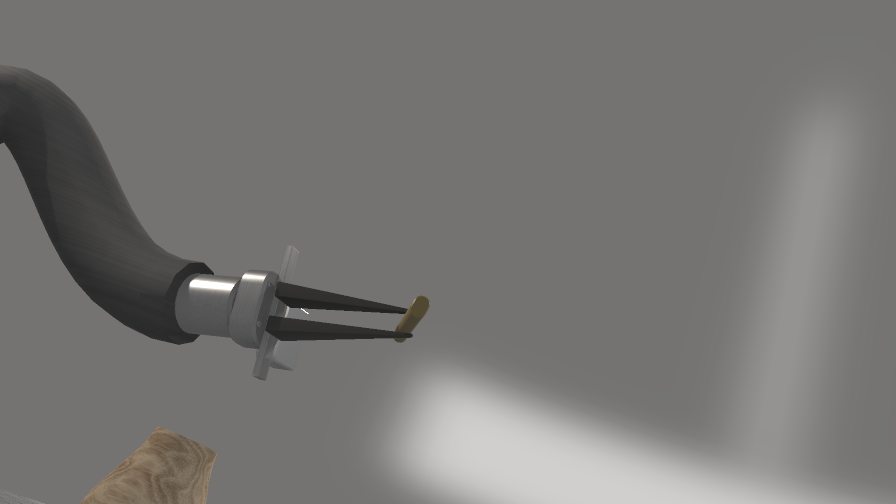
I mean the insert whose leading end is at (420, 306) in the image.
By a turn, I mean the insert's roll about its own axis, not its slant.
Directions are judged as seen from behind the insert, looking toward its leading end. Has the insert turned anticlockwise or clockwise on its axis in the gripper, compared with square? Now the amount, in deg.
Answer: Anticlockwise, 18°
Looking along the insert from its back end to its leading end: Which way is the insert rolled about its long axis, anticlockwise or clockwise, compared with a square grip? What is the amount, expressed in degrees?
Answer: Anticlockwise, 18°
